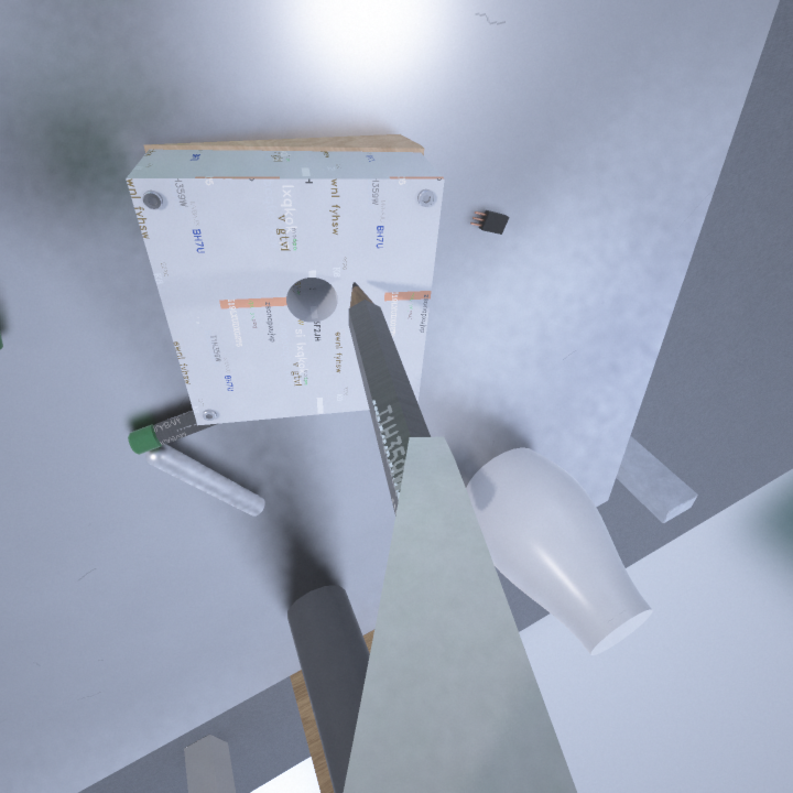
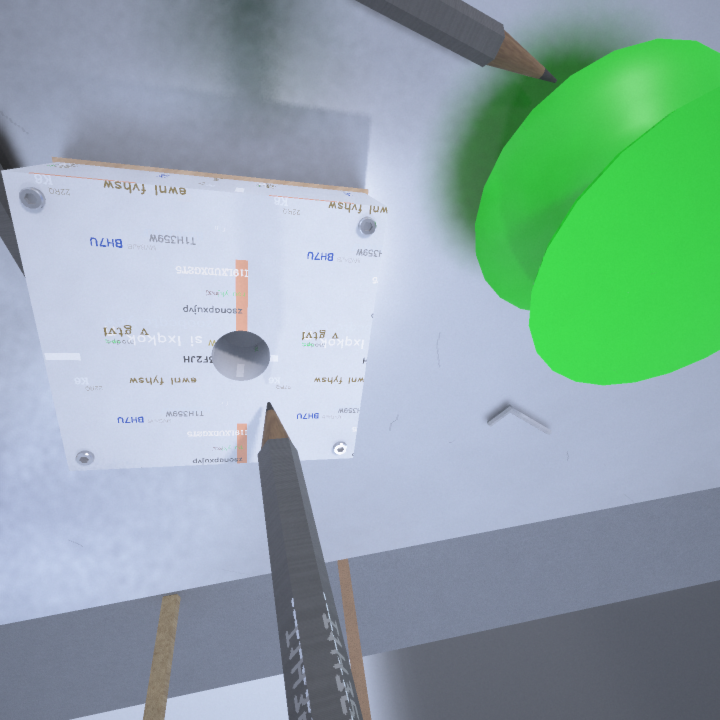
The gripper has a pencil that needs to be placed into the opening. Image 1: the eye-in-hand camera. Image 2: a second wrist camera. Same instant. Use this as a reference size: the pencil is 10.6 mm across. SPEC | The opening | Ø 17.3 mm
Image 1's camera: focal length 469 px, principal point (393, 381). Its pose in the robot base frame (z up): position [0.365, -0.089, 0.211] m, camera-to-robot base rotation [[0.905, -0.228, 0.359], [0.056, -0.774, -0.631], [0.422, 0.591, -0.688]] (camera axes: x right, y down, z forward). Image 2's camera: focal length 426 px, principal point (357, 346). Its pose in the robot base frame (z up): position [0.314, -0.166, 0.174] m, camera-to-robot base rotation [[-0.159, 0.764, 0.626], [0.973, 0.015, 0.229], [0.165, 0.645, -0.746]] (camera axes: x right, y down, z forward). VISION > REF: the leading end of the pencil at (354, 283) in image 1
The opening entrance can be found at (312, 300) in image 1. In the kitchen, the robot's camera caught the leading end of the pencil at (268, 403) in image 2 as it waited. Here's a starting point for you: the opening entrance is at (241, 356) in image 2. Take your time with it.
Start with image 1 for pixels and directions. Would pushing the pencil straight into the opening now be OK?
Not yet. Swing the pencil's back end 5° away from the camera, pivoting on its leading end. Move the pencil 14.8 mm left and 6.4 mm away from the camera. Then push it straight in.
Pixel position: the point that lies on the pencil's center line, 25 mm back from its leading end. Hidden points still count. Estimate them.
(365, 318)
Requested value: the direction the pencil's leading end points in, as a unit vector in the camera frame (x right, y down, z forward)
[-0.19, -0.56, 0.80]
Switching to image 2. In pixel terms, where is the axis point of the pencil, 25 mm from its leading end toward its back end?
(278, 455)
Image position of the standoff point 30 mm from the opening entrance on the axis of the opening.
(236, 413)
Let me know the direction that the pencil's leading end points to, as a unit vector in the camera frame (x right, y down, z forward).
[-0.28, -0.44, 0.85]
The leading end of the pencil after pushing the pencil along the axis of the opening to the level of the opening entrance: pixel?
(268, 394)
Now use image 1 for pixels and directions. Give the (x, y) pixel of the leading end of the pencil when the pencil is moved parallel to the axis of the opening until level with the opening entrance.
(352, 276)
